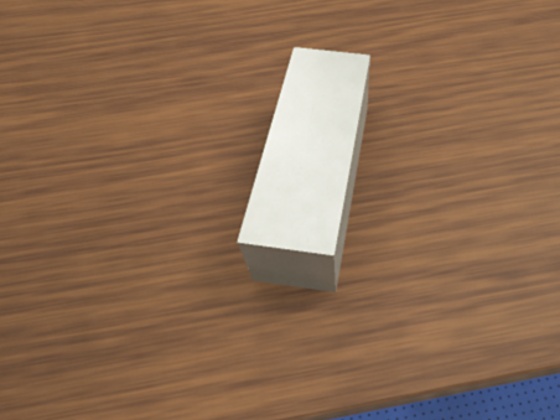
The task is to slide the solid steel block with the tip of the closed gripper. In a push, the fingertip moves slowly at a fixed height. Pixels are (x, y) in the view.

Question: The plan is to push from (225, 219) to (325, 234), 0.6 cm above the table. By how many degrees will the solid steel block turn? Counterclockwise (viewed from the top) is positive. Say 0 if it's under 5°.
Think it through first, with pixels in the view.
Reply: In the view, it goes mostly right.
The center of mass is at (313, 163). Projected to the push's height, it's at (315, 182).
The push's line passes below the center of mass.
Pushing right, below the center of mass, turns it counterclockwise.
Answer: 36
